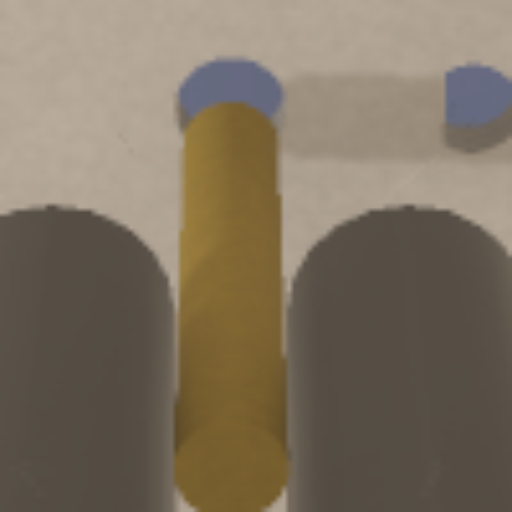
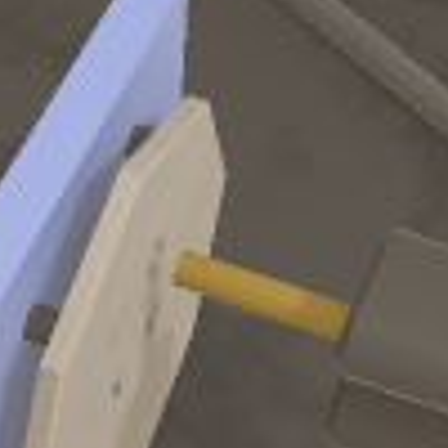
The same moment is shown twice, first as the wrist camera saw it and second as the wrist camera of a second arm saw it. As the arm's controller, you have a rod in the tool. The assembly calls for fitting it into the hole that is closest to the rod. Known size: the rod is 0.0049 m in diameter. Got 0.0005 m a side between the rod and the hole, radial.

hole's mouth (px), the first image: (231, 108)
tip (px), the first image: (230, 144)
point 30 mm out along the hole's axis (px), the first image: (229, 402)
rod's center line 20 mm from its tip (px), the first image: (230, 337)
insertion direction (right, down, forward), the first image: [0.00, -0.41, 0.91]
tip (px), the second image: (179, 267)
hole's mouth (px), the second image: (156, 256)
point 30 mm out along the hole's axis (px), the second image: (371, 329)
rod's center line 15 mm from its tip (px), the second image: (286, 303)
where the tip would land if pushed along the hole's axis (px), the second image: (155, 258)
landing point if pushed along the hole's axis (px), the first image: (231, 115)

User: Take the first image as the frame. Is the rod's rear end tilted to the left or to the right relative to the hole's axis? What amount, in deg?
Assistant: 0.1° right

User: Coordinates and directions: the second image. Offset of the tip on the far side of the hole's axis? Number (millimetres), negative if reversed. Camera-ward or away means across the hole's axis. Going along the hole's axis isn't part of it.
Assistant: -0.3
